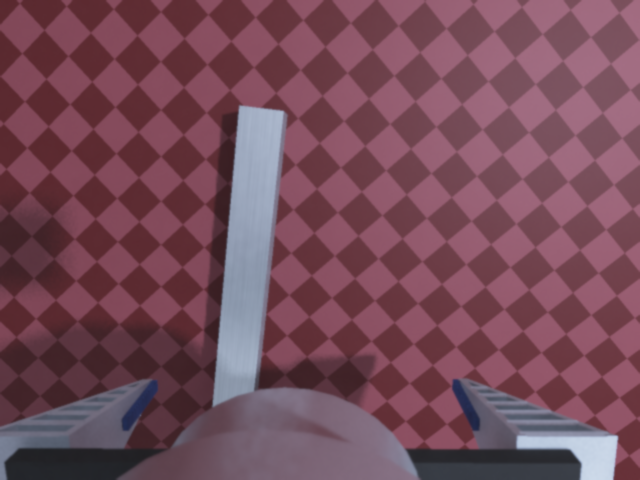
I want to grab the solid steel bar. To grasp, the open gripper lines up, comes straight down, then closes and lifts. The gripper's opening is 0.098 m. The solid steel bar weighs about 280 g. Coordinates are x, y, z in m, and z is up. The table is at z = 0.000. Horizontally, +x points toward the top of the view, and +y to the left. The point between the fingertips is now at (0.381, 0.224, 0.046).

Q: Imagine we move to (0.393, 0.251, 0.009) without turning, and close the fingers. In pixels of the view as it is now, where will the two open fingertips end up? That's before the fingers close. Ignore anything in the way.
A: (123, 312) and (362, 311)

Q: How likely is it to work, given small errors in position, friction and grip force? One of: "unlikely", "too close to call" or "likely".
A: likely

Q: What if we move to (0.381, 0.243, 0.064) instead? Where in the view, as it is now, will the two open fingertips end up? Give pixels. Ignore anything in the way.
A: (74, 412) and (402, 412)
